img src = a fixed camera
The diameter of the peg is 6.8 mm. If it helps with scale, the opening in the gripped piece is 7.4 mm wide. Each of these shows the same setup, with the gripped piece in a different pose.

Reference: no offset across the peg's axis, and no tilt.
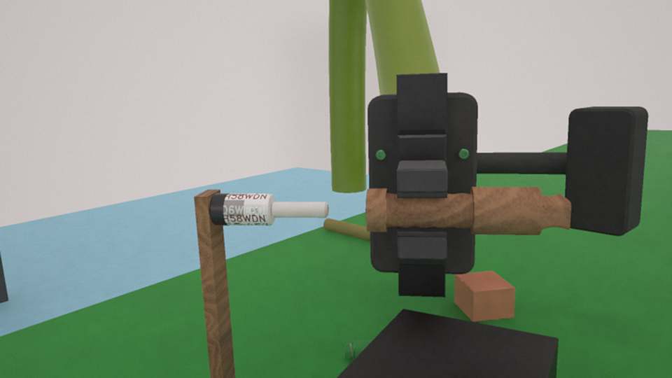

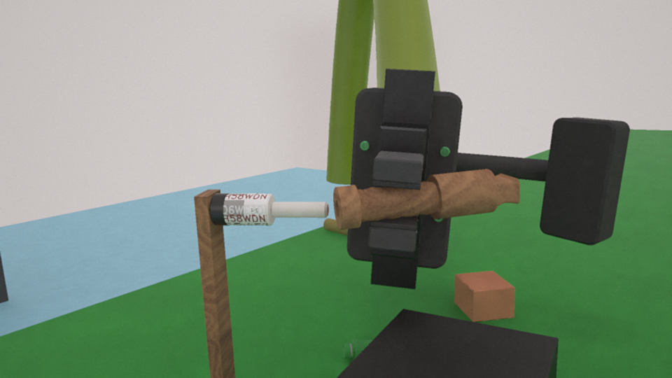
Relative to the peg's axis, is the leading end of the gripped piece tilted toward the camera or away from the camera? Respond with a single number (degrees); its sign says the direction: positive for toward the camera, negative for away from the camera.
19
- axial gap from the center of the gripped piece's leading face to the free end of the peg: 4.5 mm

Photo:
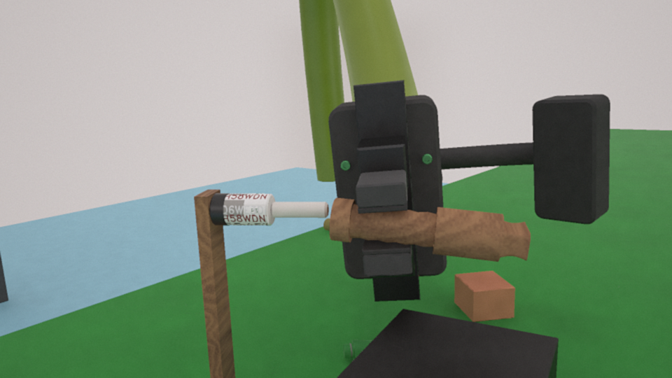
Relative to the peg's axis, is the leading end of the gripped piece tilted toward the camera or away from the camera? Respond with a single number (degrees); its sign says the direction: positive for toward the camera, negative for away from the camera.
0
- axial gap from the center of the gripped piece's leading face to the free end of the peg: 2.5 mm

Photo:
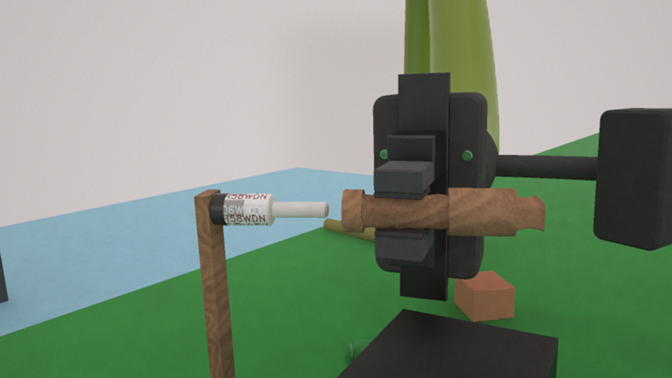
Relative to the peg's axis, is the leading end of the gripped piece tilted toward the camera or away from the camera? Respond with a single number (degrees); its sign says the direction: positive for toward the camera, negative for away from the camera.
0
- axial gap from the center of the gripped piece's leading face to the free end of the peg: 7.4 mm
